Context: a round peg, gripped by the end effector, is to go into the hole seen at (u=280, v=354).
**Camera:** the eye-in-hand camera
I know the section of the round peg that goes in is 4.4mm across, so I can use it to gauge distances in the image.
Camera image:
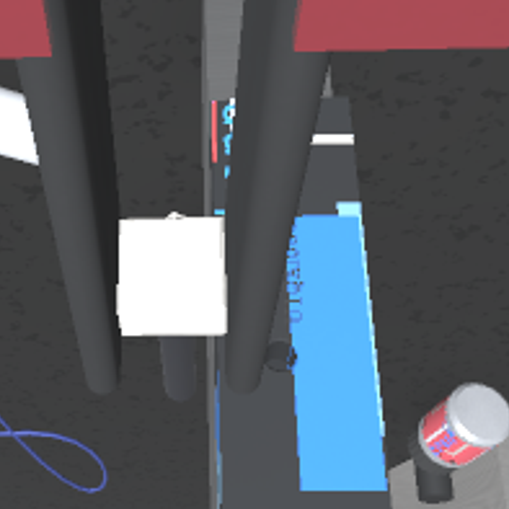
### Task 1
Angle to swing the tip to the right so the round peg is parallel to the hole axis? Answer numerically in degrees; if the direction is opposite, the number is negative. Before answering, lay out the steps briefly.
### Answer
Tip at (180, 386)
30 mm back along its center line: (173, 285)
If it were straight, that would be at (178, 285)
The difference has a component of 5.4 px to the left
At about 9.04 px/mm, that's 5.4 / 9.04 = 0.6 mm
Its rear end leans asin(0.6 / 30) = 1° that way, so its tip points to the right
Final answer: -1

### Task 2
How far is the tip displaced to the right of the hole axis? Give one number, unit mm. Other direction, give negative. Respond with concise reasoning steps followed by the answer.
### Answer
Tip at (180, 386), hole at (280, 354)
Gap along the axis ≈ 3.3 mm
Pushed straight in, it lands at (180, 395)
Its miss has a component of 94.9 px to the left
Scale that way ≈ 7.06 px/mm
Offset = 94.9 / 7.06 = 13.4 mm
Final answer: -13.4

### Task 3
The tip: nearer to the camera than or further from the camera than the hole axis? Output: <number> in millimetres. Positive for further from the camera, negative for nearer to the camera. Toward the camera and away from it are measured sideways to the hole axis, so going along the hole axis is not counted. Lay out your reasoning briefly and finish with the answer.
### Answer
Tip at (180, 386), hole at (280, 354)
Gap along the axis ≈ 3.3 mm
Pushed straight in, it lands at (180, 395)
Its miss has a component of 51.6 px nearer to the camera
Scale that way ≈ 6.46 px/mm
Offset = 51.6 / 6.46 = 8.0 mm
Final answer: -8.0
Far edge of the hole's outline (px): (281, 340)
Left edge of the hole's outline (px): (264, 352)
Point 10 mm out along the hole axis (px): (287, 324)
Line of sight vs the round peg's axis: 22°
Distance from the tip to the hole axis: 15.6 mm
